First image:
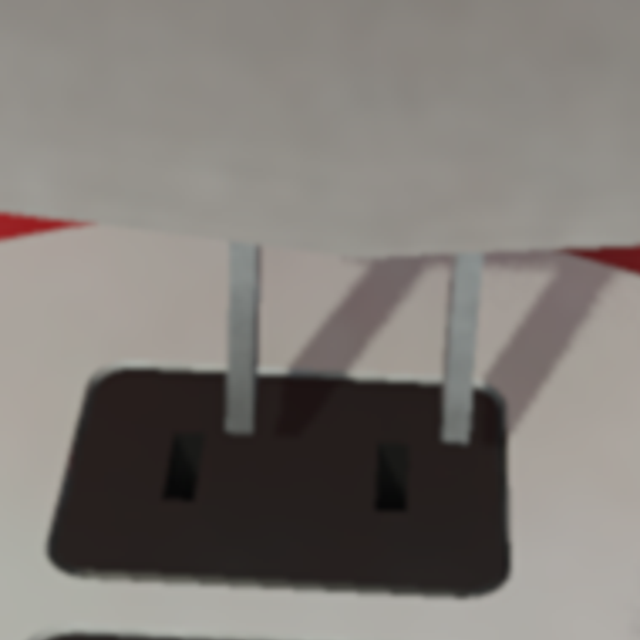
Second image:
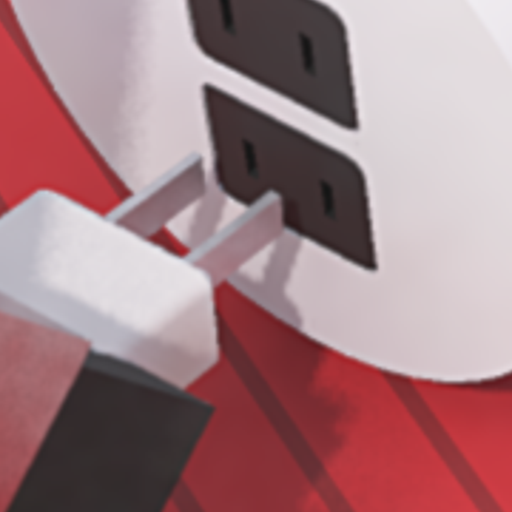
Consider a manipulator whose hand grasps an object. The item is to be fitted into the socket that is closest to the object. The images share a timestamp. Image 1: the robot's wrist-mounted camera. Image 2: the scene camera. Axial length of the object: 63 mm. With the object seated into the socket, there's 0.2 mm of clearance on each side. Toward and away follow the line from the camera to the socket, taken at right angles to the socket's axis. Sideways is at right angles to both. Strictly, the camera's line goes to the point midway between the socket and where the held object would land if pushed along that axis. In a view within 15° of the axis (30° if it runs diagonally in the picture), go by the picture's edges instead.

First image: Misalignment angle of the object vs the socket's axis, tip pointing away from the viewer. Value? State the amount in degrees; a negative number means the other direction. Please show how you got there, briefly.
If it were straight, the object would be seen about 55° from end-on
It's seen about 49° from end-on
Its rear end leans 55 - 49 = 6° toward the viewer, so its tip points away from the viewer
Answer: 6
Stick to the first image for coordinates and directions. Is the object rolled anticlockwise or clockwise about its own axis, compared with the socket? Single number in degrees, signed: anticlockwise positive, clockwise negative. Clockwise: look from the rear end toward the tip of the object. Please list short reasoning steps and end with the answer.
Across its tip, its midline runs from (230, 401) to (467, 411)
Matched to the socket, that would run from (230, 399) to (467, 413)
So it's rolled about 1° anticlockwise
Answer: 1
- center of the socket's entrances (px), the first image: (288, 471)
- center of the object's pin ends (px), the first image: (348, 406)
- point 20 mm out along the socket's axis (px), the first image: (297, 186)
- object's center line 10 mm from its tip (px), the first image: (355, 272)
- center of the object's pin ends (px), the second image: (240, 190)
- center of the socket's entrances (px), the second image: (289, 179)
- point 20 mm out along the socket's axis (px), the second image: (182, 274)
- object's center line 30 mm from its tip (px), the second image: (71, 319)
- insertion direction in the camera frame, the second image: [0.52, -0.60, 0.61]
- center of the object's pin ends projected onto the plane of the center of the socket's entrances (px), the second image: (267, 166)
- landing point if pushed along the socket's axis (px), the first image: (345, 477)
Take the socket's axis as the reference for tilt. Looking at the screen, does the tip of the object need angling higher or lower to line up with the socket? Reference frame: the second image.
Higher
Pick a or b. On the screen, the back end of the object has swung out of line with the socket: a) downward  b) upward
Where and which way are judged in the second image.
b
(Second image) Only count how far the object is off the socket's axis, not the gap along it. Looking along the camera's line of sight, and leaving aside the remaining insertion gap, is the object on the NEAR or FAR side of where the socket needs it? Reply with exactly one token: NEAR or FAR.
FAR
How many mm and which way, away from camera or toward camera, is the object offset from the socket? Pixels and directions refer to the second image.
1.8 mm away from the camera.
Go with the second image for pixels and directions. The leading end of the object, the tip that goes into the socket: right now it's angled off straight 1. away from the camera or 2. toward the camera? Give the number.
1
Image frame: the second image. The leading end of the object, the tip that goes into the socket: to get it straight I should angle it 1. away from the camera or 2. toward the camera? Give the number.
2
